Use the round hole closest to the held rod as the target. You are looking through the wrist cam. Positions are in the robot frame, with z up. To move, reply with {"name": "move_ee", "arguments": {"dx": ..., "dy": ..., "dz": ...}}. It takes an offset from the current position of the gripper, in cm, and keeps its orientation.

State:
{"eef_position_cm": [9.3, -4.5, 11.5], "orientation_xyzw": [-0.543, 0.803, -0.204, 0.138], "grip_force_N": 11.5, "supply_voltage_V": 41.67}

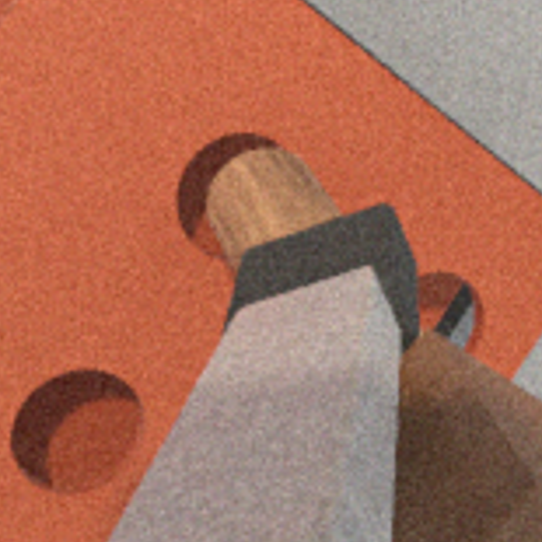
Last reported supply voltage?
41.67 V

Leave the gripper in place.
{"name": "move_ee", "arguments": {"dx": 0.0, "dy": 0.0, "dz": 0.0}}
